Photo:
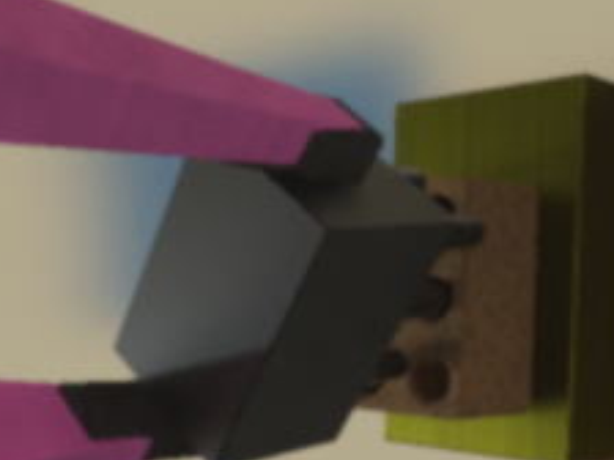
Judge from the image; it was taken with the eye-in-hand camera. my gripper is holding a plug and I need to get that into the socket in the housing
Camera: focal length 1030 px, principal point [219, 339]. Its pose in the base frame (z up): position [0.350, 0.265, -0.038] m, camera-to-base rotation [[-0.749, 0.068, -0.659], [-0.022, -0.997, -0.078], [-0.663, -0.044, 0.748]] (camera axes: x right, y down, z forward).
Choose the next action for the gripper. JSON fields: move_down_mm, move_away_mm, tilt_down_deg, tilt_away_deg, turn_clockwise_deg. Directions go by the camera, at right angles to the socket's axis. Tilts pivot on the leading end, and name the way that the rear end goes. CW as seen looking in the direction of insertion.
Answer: {"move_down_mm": 3.4, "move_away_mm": 2.9, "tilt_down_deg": -6, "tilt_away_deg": 0, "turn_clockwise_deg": -36}
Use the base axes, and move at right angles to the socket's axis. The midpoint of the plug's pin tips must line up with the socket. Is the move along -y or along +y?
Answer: -y
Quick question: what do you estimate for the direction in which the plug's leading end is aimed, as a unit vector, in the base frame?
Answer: [-1.00, 0.04, -0.01]
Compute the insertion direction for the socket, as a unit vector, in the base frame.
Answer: [-1.00, -0.07, 0.00]
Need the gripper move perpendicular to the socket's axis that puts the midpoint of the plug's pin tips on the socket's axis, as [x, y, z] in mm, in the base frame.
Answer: [0.2, -3.2, 3.0]
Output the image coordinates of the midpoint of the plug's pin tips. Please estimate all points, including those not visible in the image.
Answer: [404, 275]
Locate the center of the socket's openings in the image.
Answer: [399, 297]
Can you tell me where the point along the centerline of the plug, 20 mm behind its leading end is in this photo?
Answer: [310, 285]
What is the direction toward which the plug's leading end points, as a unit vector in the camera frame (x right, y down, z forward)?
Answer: [0.75, -0.11, 0.65]
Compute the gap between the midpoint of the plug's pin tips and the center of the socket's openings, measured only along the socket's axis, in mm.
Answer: 2.9
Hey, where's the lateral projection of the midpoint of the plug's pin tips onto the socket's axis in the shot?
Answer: [387, 297]
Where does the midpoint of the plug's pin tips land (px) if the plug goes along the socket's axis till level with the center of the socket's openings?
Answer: [416, 276]
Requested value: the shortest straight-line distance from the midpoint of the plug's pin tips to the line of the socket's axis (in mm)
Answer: 4.4
